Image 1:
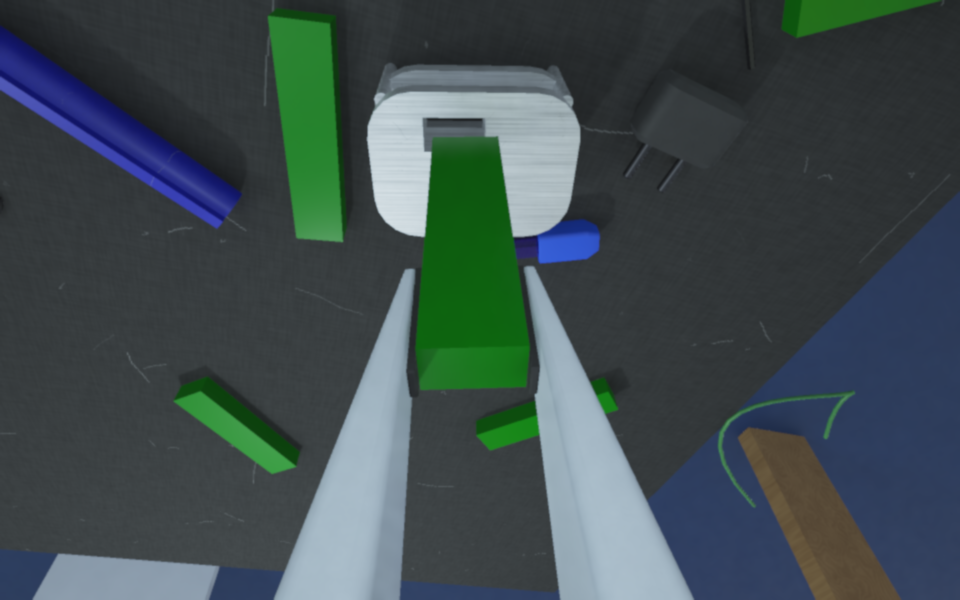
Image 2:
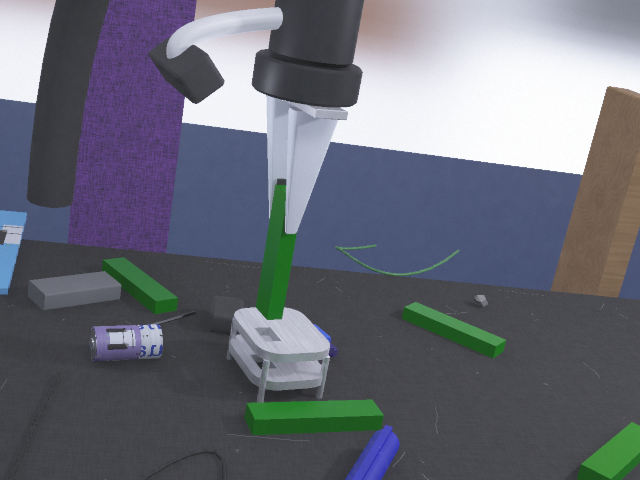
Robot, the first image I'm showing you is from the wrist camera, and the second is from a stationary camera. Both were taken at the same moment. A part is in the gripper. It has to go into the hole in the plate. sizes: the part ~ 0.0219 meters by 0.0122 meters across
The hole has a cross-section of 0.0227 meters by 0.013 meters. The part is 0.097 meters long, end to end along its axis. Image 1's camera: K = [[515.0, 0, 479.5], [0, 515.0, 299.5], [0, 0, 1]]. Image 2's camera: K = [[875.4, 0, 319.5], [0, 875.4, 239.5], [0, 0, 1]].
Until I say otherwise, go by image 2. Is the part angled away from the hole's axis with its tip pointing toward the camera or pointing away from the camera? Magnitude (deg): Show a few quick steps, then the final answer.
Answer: Tip at [268, 313]
50 mm back along its center line: [279, 250]
If it were straight, that would be at [279, 250]
The difference has a component of 0.0 px toward the camera
At about 0.47 px/mm, that's 0.0 / 0.47 = 0.0 mm
Its tail end leans asin(0.0 / 50) = 0° that way
Answer: 0°
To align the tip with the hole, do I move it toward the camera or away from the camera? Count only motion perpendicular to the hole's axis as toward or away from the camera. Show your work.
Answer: Image 2: tip at [268, 313], hole at [267, 334]
Image 1: tip at [465, 153], hole at [454, 135]
Let g be the gap along the axis, d the offset away from image 2's camera, and s the offset to the right in image 2
s ≈ -1.9 mm
In image 2 it looks 15.4 mm out along the axis: 0.9 g + 0.43 d = 15.4
In image 1 it looks 3.9 mm across the axis (right is positive): 0.91 d - 0.43 s = 3.9
Solving: g = 15.5 mm, d = 3.4 mm
Answer: toward
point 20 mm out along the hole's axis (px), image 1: [454, 160]
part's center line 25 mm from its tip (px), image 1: [467, 190]
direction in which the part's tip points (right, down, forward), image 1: [-0.04, -0.66, 0.75]
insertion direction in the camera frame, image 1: [-0.04, -0.66, 0.75]
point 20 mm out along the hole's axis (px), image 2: [271, 309]
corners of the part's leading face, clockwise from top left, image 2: [255, 307], [270, 306], [282, 319], [267, 320]
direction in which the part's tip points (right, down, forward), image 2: [-0.17, 0.93, 0.32]
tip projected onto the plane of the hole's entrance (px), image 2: [265, 331]
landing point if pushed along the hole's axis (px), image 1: [465, 135]
